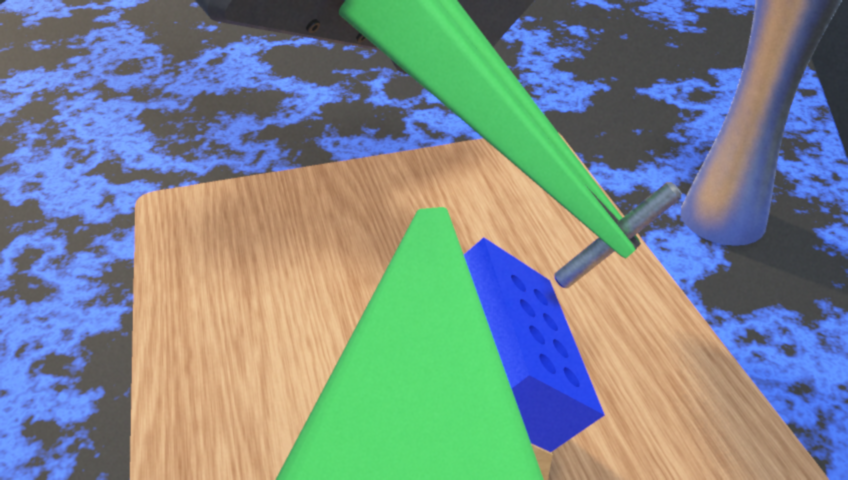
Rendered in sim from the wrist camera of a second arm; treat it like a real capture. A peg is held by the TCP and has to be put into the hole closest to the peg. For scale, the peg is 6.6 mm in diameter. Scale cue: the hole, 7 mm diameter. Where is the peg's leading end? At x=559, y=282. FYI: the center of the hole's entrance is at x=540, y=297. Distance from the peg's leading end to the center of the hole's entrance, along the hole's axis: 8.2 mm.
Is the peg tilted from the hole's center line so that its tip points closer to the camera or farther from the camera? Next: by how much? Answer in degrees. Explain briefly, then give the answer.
Tip at x=559, y=282
30 mm back along its center line: x=631, y=224
If it were straight, that would be at x=631, y=224
The difference has a component of 0.0 px closer to the camera
At about 0.63 px/mm, that's 0.0 / 0.63 = 0.0 mm
Its tail end leans asin(0.0 / 30) = 0° that way
Final answer: 0°

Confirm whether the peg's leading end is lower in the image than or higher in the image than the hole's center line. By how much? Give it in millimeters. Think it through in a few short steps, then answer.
Tip at x=559, y=282, hole at x=540, y=297
Gap along the axis ≈ 8.2 mm
Pushed straight in, it lands at x=540, y=297
Its miss has a component of 0.1 px up in the image
Scale that way ≈ 3.06 px/mm
Offset = 0.1 / 3.06 = 0.0 mm
Final answer: 0.0 mm

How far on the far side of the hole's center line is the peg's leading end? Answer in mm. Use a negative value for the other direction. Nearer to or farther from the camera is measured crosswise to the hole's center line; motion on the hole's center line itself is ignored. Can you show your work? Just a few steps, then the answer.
Tip at x=559, y=282, hole at x=540, y=297
Gap along the axis ≈ 8.2 mm
Pushed straight in, it lands at x=540, y=297
Its miss has a component of 0.0 px farther from the camera
Scale that way ≈ 1.02 px/mm
Offset = 0.0 / 1.02 = 0.0 mm
Final answer: 0.0
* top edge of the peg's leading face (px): x=554, y=276
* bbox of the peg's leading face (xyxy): [554, 276, 564, 287]
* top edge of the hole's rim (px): x=534, y=289
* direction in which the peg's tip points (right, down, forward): [-0.67, 0.62, 0.40]
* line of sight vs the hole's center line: 70°
